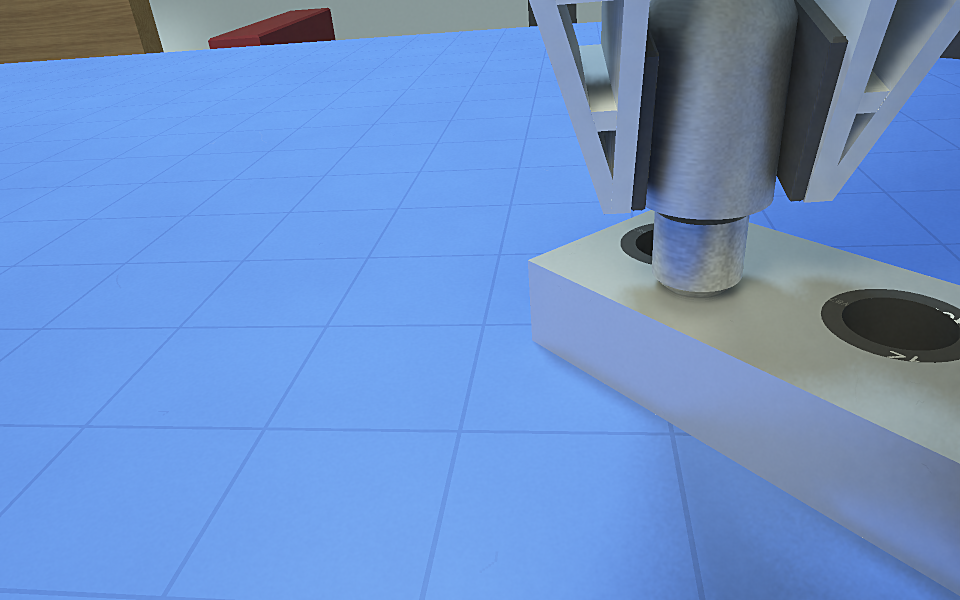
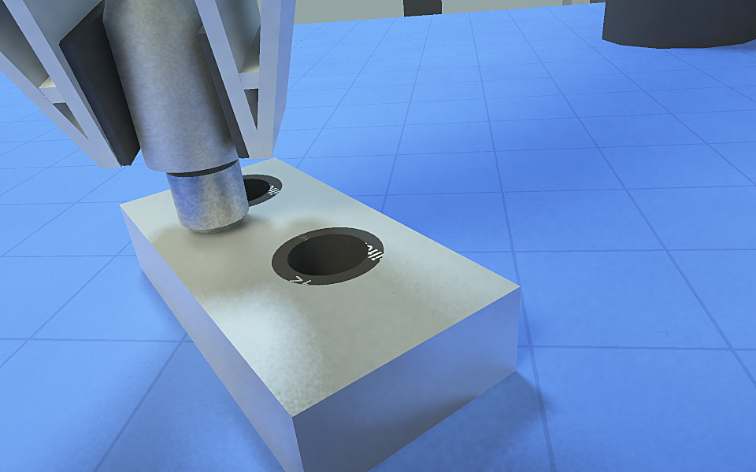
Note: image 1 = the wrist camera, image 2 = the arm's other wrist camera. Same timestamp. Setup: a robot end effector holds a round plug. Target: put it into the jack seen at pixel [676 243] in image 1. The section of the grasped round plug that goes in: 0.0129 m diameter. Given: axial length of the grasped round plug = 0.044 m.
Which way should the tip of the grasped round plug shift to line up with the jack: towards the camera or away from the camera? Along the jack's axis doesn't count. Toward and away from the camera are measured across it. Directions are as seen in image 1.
away
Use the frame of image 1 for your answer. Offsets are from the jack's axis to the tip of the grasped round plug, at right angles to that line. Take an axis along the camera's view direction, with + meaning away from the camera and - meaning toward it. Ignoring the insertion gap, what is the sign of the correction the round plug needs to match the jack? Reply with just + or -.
+
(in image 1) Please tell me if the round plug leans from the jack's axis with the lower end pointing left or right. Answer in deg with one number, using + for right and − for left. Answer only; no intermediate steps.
0
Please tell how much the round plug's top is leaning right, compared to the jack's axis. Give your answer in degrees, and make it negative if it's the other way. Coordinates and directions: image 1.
0
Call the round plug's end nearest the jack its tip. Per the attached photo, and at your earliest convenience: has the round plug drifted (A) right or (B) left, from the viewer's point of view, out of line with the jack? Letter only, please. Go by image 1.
A
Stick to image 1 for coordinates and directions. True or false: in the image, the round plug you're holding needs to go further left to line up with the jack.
True
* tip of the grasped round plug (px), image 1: [695, 283]
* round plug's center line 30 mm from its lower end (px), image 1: [712, 77]
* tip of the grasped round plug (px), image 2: [216, 222]
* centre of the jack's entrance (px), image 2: [238, 191]
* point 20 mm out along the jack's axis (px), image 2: [218, 98]
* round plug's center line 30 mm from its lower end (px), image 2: [177, 60]
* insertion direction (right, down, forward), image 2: [0.08, 0.87, 0.48]
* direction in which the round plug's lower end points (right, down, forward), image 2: [0.07, 0.87, 0.48]
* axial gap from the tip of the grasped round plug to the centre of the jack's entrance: 0.2 mm
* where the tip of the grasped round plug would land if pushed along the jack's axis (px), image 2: [217, 223]
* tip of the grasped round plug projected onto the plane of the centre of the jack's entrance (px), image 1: [695, 284]
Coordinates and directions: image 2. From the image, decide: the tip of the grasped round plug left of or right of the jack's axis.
left
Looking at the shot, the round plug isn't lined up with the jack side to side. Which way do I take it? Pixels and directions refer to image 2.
Right
